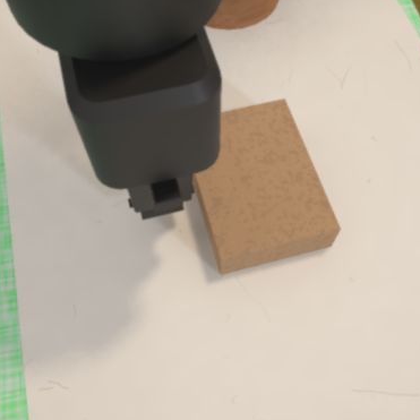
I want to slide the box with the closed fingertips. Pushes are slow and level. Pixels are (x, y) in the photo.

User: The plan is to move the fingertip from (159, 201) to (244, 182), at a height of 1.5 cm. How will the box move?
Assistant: It slides along with almost no turn.
